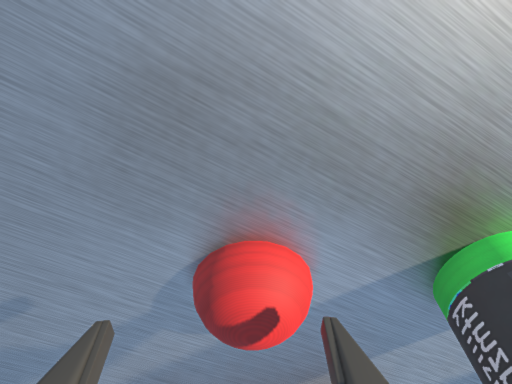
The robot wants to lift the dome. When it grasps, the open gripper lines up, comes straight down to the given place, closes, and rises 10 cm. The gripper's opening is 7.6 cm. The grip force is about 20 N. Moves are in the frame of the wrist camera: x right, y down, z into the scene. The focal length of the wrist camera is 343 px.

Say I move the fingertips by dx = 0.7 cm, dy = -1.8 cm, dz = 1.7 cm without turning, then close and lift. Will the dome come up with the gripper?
No.

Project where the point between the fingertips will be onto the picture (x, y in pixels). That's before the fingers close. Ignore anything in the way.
[239, 264]

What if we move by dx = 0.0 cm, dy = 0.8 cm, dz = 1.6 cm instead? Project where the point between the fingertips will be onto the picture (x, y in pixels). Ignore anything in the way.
[222, 329]
